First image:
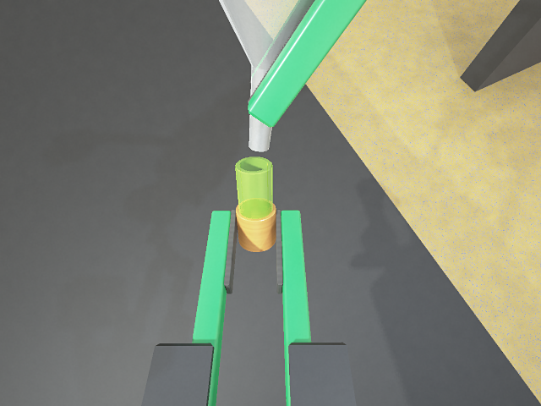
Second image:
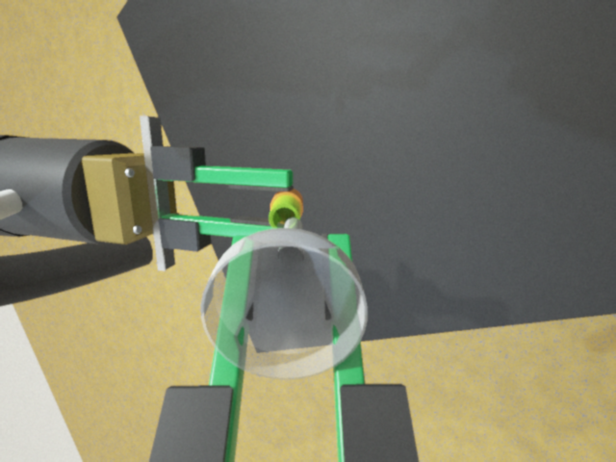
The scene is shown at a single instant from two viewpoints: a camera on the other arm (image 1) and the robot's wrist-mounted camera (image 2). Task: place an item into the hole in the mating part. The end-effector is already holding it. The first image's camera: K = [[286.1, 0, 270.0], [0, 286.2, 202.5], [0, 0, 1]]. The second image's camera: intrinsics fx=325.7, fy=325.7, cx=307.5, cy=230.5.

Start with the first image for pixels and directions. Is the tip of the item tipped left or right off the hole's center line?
left
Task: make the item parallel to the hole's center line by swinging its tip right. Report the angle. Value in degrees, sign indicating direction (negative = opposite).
+7
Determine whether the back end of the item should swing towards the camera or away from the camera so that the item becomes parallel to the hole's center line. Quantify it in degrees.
1° away
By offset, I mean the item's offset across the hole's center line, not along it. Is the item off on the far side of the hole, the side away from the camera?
Yes
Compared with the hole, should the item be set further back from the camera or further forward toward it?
Further forward
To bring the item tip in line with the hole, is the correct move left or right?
left
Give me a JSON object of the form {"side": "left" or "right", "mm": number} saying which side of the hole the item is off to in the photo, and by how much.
{"side": "right", "mm": 2.4}
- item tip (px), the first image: (258, 147)
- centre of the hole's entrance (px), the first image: (253, 164)
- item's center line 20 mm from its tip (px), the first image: (263, 98)
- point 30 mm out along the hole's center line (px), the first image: (250, 88)
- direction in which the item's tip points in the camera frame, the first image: [-0.11, 0.81, 0.58]
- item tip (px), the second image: (293, 226)
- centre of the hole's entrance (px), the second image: (284, 218)
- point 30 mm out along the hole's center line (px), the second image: (280, 236)
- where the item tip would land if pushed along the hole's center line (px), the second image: (294, 223)
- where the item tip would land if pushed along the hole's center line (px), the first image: (259, 159)
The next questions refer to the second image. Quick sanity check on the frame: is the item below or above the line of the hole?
Below
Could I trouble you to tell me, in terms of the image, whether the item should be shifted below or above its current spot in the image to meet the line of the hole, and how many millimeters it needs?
Above, 2.2 mm
